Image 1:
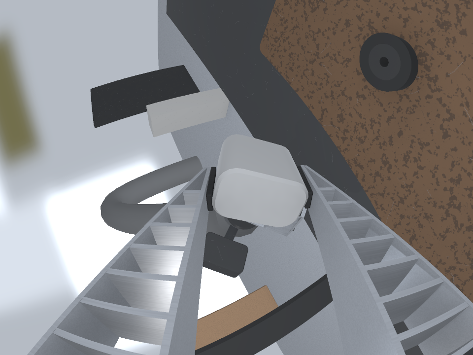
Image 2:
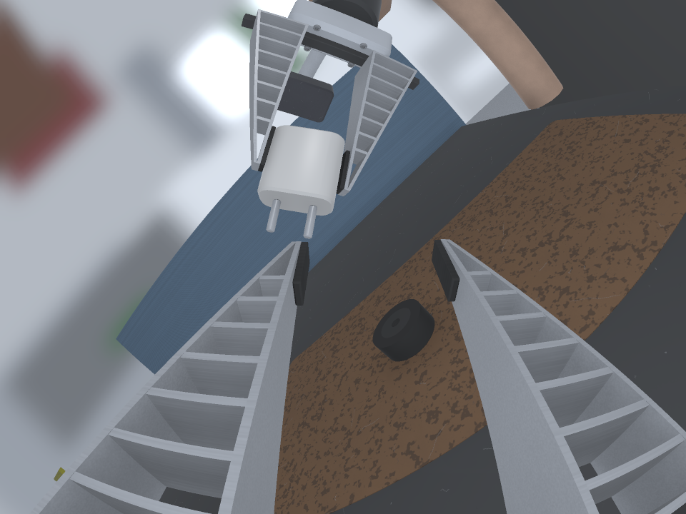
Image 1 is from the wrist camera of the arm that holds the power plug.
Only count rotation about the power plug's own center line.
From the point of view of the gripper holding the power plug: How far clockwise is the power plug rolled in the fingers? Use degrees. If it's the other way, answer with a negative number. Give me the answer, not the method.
+16

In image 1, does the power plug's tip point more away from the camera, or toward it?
Away

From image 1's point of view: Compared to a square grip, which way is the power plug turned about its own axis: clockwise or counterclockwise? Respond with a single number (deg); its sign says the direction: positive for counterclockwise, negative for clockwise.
-16

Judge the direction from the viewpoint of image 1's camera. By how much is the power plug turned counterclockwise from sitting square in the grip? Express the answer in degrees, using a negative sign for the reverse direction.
-16
